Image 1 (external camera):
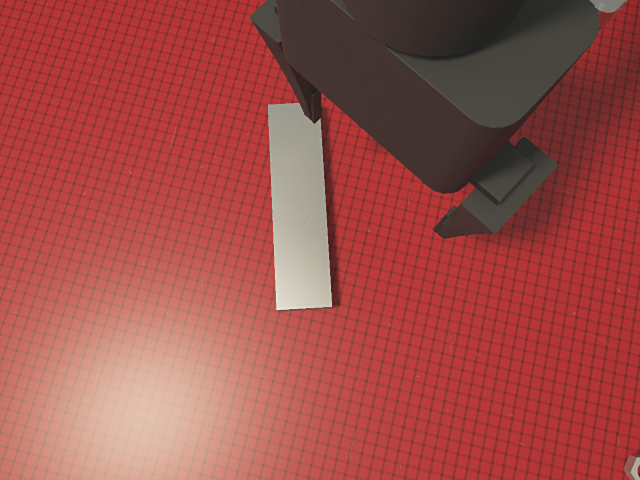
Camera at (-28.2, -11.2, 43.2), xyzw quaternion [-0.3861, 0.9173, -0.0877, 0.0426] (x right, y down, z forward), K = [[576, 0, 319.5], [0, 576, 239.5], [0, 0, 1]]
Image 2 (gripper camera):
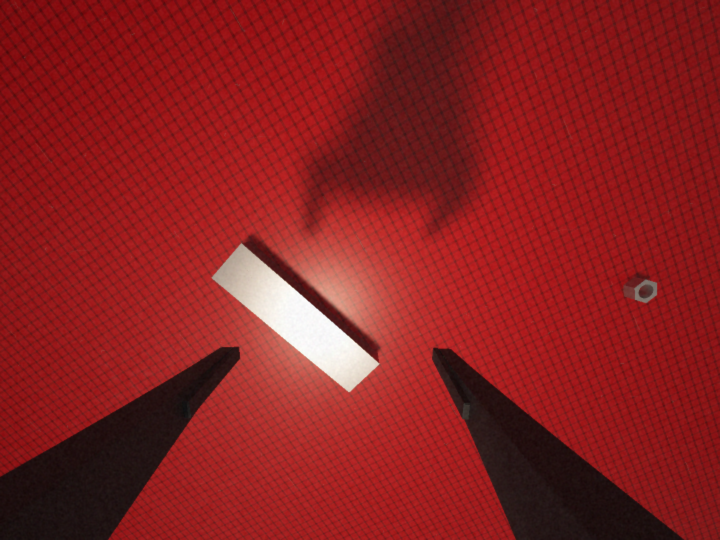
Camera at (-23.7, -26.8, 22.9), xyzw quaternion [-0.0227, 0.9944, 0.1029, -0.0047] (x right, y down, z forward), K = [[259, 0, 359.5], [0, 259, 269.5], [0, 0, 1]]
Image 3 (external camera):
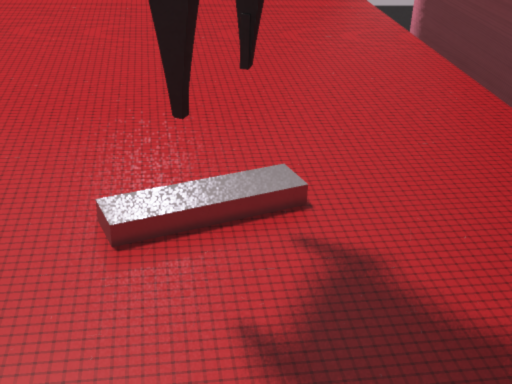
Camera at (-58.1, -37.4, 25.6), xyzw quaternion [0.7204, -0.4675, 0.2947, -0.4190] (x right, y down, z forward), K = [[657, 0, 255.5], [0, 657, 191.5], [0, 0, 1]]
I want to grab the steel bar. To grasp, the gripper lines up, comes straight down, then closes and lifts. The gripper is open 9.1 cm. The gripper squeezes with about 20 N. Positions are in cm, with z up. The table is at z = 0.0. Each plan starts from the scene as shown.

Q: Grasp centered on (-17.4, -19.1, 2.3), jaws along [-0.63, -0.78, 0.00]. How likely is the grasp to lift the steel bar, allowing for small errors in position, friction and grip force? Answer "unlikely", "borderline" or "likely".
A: unlikely

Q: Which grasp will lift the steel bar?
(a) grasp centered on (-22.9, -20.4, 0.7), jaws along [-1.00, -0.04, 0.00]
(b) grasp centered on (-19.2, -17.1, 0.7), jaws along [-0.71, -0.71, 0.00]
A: (b)

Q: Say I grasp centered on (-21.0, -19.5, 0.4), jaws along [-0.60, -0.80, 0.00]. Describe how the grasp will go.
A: A finger hits the steel bar on the way in.

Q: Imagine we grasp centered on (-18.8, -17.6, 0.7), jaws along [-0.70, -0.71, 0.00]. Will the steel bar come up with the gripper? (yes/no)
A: yes

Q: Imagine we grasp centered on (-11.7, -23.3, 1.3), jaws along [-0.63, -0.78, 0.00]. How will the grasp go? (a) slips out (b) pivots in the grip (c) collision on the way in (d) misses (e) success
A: d

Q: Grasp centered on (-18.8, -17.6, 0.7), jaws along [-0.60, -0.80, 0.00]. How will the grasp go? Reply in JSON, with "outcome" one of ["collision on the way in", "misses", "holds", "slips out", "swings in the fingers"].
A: {"outcome": "holds"}

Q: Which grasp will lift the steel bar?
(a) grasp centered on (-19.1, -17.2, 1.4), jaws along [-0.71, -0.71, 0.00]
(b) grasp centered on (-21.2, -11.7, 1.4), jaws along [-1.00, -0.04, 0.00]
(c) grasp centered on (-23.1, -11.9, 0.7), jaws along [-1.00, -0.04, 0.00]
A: (a)

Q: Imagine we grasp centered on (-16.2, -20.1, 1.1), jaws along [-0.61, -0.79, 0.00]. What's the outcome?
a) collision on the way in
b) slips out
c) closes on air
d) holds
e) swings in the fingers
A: e

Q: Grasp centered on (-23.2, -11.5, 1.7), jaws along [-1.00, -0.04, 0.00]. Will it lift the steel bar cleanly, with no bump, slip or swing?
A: No.

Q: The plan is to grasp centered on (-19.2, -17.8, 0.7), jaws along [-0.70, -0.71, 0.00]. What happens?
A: It's held firmly, and lifts cleanly.

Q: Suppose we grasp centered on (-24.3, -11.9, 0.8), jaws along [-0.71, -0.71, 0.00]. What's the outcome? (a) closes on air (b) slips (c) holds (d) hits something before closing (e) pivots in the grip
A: e

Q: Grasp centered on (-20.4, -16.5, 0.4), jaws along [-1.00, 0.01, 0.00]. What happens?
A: It swings in the fingers, since they grip too far from its center of mass.
